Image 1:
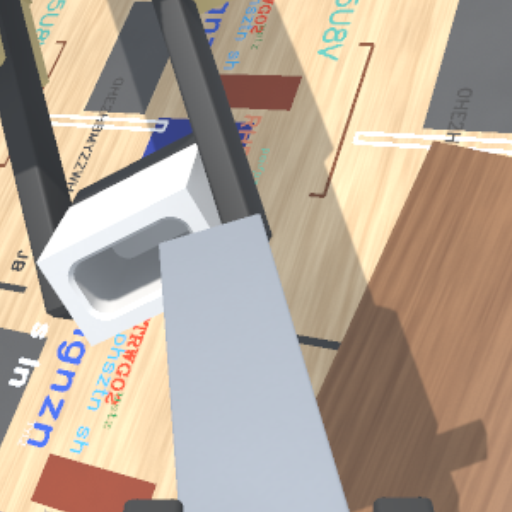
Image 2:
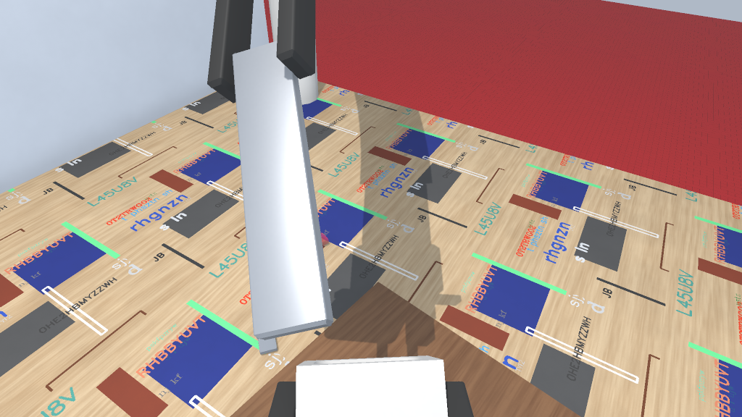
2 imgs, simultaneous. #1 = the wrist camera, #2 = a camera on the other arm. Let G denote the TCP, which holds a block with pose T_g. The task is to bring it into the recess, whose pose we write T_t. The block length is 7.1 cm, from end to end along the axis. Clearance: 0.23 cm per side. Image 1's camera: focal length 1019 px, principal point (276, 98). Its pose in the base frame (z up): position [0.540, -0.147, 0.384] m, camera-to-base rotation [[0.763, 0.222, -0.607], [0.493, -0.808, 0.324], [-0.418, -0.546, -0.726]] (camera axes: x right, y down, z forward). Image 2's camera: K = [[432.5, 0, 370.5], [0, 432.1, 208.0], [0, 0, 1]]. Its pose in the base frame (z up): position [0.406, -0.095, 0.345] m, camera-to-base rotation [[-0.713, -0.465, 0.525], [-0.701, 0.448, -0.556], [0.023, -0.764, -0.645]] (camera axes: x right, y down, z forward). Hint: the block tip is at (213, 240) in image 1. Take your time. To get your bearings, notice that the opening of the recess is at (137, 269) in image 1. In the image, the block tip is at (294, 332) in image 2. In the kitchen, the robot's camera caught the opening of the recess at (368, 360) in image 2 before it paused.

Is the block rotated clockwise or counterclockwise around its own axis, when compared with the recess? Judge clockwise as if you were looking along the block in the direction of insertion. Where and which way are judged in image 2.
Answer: clockwise
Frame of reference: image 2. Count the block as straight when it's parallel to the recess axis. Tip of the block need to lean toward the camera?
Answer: No
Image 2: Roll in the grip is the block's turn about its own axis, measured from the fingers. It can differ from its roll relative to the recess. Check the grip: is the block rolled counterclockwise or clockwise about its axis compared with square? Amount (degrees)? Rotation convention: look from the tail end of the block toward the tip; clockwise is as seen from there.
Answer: counterclockwise, 14°
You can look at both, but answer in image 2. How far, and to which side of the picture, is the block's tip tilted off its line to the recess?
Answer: 8° to the right
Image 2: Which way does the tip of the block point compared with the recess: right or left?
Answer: Right
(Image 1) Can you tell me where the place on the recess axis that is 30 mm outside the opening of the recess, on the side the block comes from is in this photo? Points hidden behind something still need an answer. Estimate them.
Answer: (97, 378)
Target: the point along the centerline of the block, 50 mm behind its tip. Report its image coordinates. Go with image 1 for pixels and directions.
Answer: (256, 472)
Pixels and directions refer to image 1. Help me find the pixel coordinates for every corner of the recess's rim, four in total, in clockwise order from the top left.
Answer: (65, 271), (177, 215), (209, 267), (98, 321)
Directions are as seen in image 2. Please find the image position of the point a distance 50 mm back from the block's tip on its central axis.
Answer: (270, 119)
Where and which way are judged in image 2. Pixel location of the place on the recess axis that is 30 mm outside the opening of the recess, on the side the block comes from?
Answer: (363, 212)
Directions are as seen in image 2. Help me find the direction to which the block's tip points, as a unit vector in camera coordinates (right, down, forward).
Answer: [0.18, 0.91, -0.38]
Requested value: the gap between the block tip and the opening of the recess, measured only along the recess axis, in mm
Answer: 5.8 mm
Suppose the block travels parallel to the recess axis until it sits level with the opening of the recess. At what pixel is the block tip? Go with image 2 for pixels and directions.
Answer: (294, 363)
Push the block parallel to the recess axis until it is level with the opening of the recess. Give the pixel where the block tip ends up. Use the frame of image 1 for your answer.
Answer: (217, 224)
